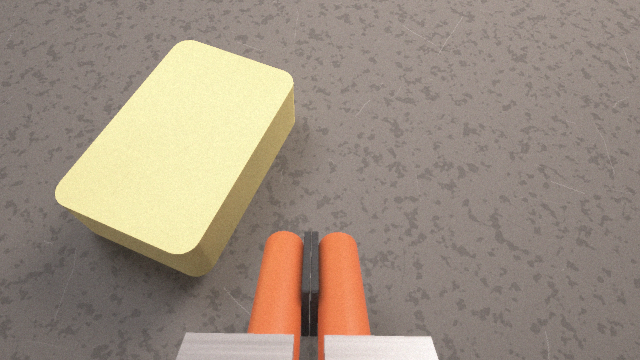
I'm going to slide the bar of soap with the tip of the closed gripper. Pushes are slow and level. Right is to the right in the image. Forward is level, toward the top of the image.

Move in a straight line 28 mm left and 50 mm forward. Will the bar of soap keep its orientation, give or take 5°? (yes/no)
no

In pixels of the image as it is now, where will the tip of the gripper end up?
(238, 126)

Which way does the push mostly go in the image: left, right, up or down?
up

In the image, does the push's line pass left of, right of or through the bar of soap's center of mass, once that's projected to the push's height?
Right of it
